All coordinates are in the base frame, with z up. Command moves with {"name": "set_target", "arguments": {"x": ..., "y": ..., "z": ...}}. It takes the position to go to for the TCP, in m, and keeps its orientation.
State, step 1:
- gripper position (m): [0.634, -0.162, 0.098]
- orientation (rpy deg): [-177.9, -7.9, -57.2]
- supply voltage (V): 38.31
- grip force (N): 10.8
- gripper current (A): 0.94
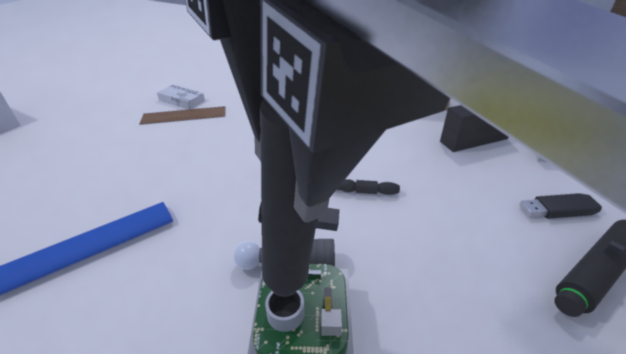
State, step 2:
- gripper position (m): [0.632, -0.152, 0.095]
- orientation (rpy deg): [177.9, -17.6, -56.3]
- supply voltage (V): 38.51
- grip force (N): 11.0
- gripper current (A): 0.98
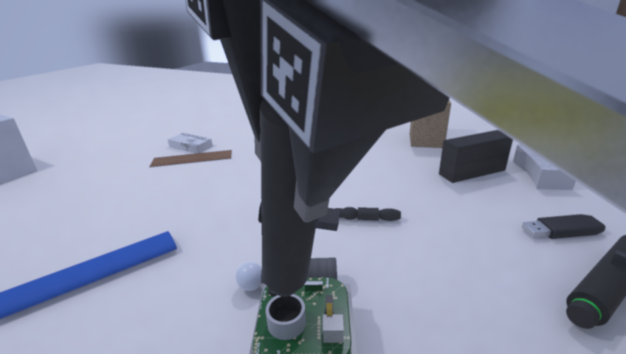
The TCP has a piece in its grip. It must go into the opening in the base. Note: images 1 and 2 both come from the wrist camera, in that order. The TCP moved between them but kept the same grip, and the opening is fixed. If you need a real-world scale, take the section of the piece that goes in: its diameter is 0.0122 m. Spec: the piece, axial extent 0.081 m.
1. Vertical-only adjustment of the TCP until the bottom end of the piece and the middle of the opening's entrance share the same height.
{"name": "set_target", "arguments": {"x": 0.632, "y": -0.152, "z": 0.079}}
